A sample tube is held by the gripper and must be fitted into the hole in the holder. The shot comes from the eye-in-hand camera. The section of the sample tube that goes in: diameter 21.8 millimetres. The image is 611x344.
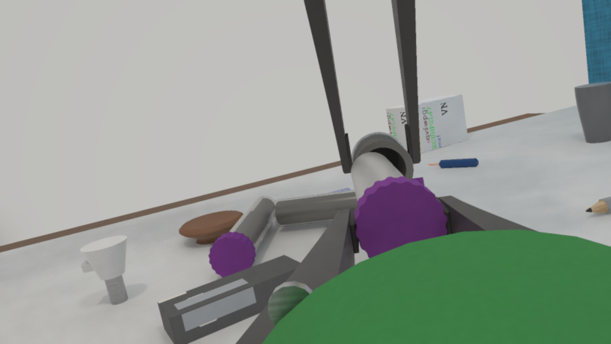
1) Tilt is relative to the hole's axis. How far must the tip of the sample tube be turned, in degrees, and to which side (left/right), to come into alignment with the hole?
3 degrees, right
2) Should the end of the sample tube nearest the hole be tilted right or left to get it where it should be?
right
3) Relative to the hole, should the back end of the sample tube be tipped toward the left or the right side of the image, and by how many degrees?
Toward the left side, 3 degrees
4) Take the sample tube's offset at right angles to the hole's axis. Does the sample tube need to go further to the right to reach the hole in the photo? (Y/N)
Y
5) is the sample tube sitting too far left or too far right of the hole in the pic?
too far left
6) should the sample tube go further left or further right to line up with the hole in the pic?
further right
